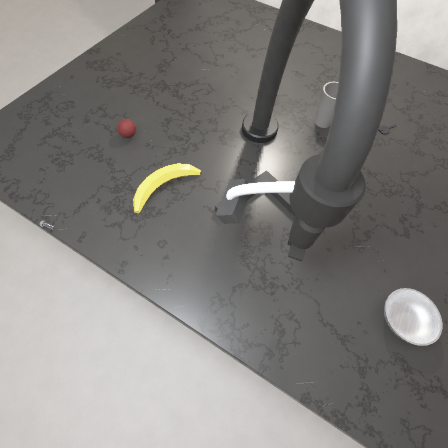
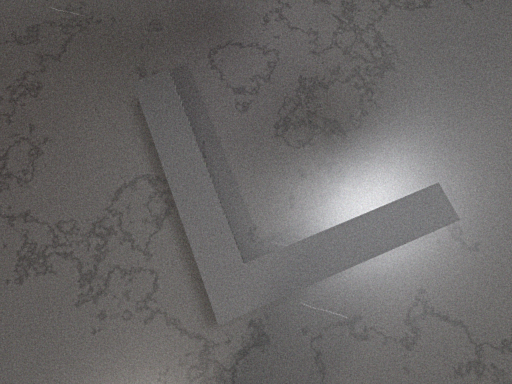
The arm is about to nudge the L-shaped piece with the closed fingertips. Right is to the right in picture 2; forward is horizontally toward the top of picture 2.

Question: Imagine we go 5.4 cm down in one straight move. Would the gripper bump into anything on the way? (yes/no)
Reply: no
